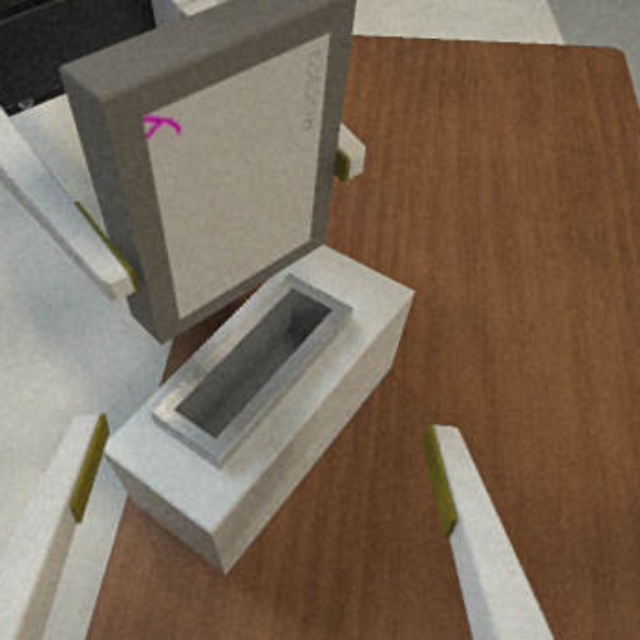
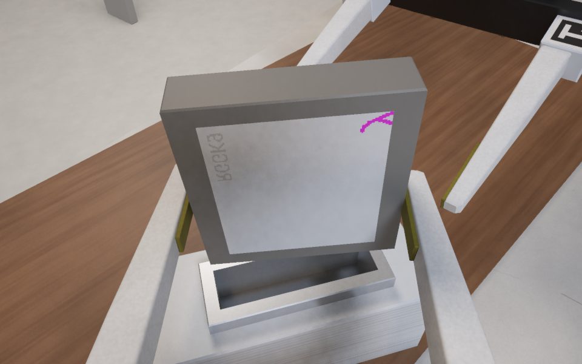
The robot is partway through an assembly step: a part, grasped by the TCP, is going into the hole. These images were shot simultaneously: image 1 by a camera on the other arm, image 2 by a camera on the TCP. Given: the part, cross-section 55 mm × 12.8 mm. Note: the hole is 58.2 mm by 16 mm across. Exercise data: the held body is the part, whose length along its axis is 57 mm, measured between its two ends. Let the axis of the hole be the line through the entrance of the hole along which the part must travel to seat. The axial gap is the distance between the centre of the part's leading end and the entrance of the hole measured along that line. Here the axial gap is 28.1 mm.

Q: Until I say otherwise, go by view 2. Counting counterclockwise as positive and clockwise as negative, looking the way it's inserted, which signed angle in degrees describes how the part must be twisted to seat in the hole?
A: 11.6°
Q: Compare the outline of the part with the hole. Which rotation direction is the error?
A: Clockwise
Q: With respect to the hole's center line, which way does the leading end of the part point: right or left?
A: Right
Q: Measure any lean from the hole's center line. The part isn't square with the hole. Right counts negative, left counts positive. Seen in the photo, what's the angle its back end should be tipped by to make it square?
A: -2.6°
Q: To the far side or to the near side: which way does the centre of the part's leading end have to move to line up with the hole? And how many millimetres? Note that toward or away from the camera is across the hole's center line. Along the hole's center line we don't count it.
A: 7 mm to the far side
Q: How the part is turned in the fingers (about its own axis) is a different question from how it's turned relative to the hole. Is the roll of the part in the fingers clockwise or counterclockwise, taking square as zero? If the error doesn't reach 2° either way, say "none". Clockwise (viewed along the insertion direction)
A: Counterclockwise
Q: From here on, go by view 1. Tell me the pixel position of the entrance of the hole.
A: [256, 357]
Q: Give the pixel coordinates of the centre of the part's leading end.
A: [232, 279]
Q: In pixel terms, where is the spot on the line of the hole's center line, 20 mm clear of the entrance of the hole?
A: [254, 313]
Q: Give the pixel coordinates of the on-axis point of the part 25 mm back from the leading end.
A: [227, 194]
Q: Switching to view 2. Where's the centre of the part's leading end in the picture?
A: [300, 239]
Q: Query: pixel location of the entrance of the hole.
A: [295, 270]
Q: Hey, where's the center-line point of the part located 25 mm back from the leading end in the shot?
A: [297, 185]
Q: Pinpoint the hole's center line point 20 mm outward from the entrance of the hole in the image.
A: [295, 237]
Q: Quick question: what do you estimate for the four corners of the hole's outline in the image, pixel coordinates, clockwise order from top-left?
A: [212, 270], [361, 235], [378, 269], [220, 309]
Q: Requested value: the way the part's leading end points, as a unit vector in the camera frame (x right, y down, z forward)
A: [0.05, 0.68, 0.73]
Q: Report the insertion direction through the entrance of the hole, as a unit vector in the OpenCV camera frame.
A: [0.00, 0.69, 0.72]
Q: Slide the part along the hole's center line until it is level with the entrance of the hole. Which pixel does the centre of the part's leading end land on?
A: [300, 287]
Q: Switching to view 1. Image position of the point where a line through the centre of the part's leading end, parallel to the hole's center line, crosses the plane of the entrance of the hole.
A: [239, 345]
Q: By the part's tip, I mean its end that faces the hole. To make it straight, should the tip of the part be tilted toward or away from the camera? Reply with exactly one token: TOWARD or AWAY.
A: AWAY
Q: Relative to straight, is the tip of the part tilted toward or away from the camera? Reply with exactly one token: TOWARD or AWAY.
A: TOWARD
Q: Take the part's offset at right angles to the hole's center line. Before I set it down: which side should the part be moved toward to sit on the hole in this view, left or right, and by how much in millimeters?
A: Right, 5 millimeters
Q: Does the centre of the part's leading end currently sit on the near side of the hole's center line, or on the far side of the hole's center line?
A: Far side
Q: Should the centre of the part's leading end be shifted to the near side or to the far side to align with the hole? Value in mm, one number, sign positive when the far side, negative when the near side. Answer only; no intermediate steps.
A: -5
